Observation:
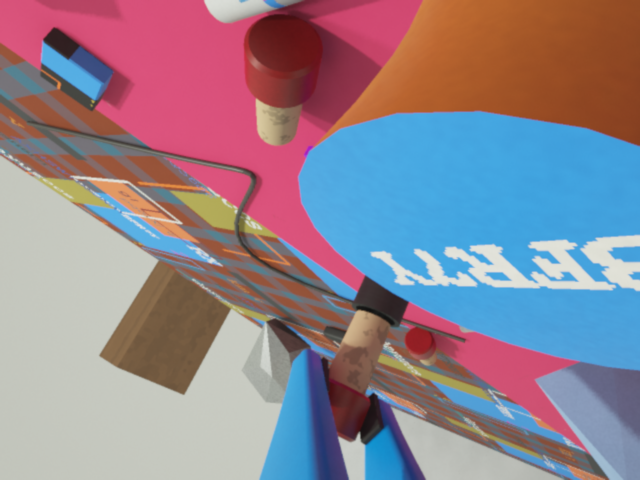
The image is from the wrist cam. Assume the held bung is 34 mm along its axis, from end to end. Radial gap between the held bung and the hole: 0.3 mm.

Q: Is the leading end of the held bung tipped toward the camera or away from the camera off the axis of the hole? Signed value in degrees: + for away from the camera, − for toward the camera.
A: 0
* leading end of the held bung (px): (373, 319)
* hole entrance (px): (375, 315)
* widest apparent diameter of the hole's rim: 42 px
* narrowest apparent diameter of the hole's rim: 10 px
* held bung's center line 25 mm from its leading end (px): (339, 398)
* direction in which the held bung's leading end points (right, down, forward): [0.42, -0.84, 0.33]
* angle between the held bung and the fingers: 54 deg
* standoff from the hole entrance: 1.3 mm
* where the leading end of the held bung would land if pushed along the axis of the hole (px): (375, 315)
